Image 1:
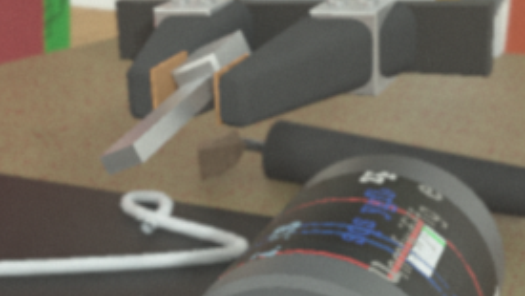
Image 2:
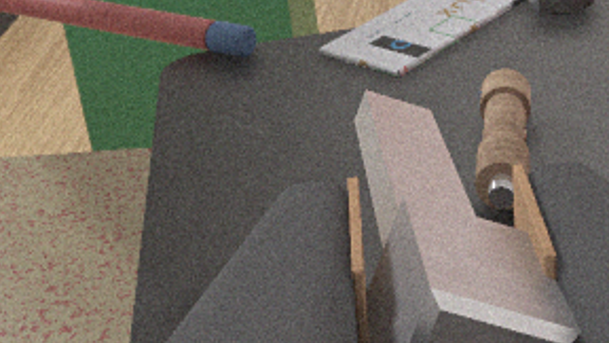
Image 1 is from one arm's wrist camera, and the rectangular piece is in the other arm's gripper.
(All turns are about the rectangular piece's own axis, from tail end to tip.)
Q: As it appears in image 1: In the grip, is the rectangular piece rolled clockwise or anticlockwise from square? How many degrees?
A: 23 degrees anticlockwise
